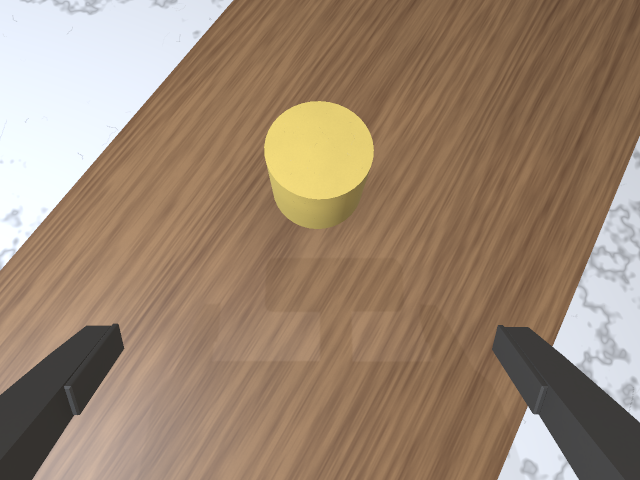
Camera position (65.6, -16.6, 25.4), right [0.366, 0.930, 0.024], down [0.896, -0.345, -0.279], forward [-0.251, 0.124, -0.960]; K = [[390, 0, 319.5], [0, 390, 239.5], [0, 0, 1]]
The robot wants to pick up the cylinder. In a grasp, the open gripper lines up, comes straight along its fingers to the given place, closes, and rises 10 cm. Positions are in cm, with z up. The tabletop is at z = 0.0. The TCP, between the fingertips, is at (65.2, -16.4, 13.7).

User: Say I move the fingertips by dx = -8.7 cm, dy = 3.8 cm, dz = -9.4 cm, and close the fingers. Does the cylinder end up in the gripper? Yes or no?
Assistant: Yes

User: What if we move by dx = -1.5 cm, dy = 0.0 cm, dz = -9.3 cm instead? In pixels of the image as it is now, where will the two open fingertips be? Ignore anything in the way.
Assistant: (196, 316) and (400, 317)

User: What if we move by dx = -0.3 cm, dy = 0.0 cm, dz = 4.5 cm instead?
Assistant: (1, 308) and (596, 311)
